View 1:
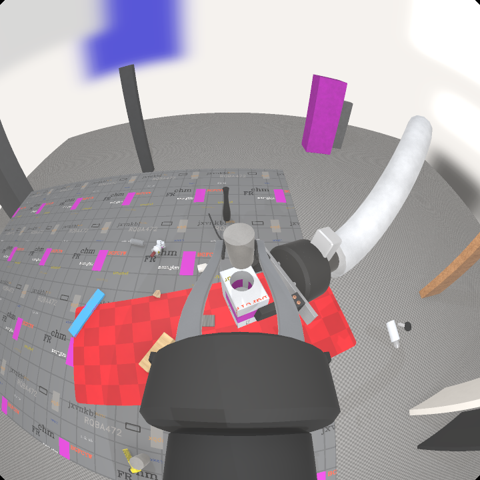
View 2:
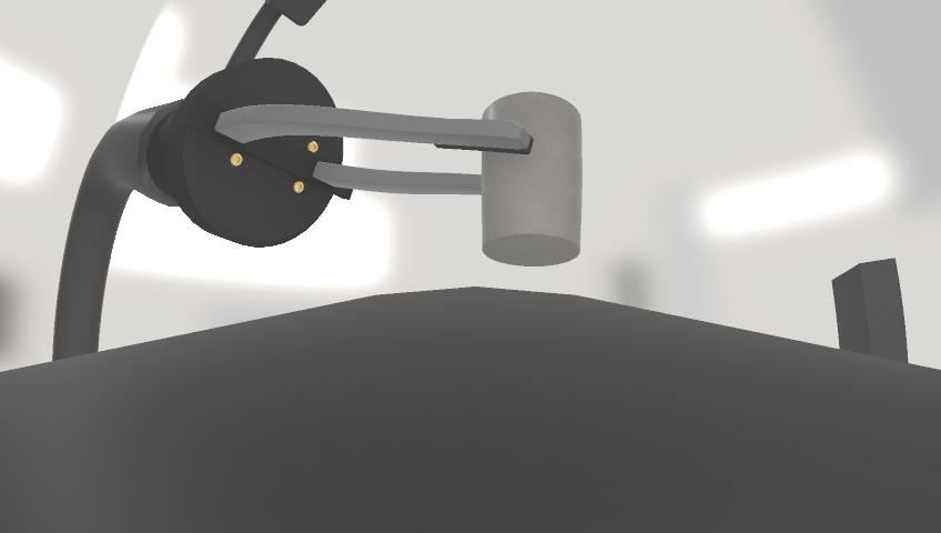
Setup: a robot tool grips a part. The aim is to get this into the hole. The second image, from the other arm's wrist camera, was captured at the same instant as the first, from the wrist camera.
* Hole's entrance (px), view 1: (241, 280)
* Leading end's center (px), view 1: (241, 259)
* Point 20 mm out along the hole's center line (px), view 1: (242, 270)
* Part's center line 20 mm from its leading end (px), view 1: (240, 246)
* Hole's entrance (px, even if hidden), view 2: (501, 371)
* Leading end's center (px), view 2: (531, 251)
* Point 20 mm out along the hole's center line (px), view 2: (502, 286)
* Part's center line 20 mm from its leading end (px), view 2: (531, 176)
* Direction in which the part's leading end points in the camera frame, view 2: [-0.05, 0.96, -0.28]
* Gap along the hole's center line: 27.6 mm
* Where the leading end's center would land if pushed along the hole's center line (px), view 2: (531, 372)
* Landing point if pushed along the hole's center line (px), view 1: (241, 274)
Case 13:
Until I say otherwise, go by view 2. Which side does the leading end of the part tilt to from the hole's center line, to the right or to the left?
Left
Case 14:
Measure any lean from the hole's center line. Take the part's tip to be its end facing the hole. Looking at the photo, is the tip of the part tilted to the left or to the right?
To the left.
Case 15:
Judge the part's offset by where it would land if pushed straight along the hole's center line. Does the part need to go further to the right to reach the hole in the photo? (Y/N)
N
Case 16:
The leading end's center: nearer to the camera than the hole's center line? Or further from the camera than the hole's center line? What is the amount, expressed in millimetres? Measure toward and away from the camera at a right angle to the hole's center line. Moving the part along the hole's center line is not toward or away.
Nearer, 2.7 mm
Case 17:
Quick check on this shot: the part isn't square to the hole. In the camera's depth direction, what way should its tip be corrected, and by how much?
Away from the camera, 4°
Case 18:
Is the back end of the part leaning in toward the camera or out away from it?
away
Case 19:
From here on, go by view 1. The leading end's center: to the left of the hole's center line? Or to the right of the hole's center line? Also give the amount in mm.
Left, 0.3 mm
